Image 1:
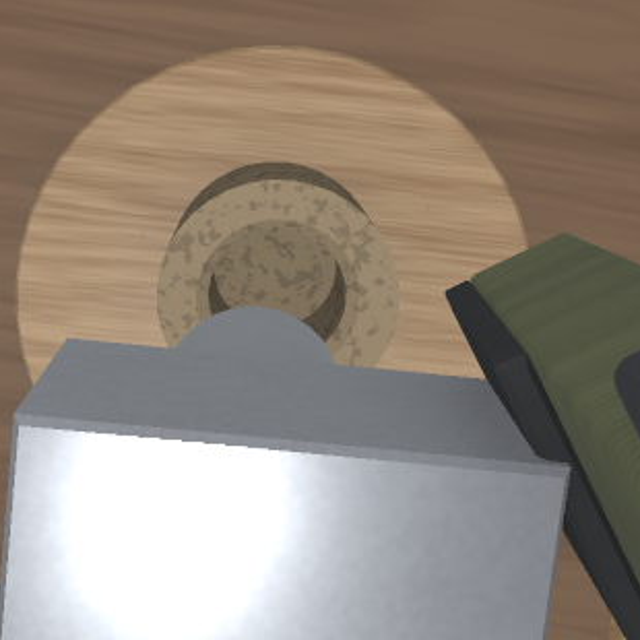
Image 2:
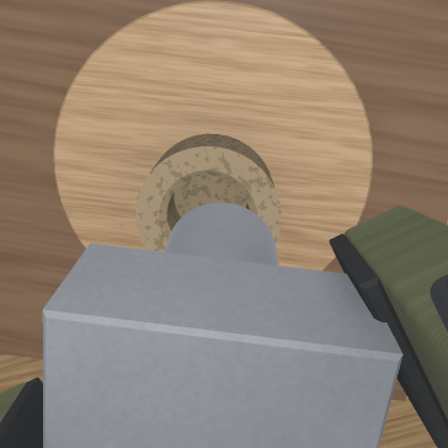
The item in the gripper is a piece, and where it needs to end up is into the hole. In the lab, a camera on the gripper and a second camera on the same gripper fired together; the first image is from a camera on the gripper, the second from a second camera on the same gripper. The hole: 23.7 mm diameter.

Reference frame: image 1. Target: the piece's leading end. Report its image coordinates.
(251, 394)

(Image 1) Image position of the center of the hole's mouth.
(277, 299)

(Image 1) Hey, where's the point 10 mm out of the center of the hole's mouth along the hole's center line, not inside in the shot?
(279, 320)

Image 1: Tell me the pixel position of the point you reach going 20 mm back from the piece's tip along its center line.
(255, 471)

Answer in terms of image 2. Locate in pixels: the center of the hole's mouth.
(207, 218)

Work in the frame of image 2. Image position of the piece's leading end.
(221, 253)

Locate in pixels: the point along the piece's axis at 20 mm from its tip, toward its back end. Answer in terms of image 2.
(216, 308)

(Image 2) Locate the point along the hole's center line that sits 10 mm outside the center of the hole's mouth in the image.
(206, 231)

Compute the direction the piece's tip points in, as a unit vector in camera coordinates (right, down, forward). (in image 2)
[0.06, -0.27, 0.96]

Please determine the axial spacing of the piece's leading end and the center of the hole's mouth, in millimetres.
30 mm

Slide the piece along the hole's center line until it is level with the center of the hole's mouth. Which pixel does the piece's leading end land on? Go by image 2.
(223, 208)

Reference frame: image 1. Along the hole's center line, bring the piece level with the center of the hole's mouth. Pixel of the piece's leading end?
(252, 315)

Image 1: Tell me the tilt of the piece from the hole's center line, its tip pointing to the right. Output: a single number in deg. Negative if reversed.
-1

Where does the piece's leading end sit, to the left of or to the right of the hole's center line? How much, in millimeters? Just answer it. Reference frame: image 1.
left, 4 mm

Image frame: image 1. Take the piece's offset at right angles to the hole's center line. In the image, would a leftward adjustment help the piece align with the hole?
No

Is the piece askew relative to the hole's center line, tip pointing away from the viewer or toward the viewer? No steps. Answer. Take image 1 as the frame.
away

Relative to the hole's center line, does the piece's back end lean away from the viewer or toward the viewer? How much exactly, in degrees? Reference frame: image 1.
toward, 3 degrees

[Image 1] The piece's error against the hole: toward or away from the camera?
Away

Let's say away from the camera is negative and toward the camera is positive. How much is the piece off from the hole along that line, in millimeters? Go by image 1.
-3 mm

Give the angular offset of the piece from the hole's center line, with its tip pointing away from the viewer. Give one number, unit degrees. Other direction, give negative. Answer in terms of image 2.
-3

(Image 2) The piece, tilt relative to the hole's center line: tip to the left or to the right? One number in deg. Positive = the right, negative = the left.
1

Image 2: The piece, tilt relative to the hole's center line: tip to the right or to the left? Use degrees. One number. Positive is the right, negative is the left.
1
